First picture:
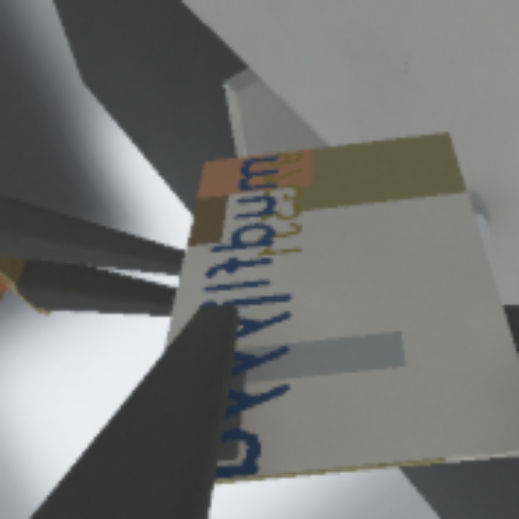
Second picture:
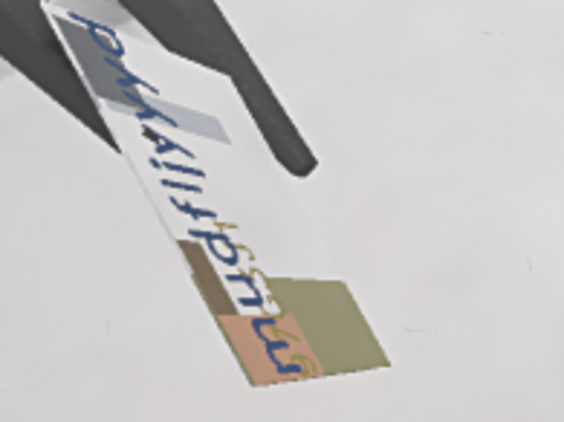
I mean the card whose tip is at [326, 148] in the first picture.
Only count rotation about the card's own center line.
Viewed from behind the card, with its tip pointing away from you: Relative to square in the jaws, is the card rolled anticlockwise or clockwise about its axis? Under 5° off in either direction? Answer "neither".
Anticlockwise
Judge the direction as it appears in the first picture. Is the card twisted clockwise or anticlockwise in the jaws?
Anticlockwise
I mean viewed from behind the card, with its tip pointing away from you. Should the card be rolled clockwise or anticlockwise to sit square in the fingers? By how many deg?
8° clockwise
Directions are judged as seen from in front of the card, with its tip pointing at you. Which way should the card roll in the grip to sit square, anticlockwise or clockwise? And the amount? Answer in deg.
8° anticlockwise
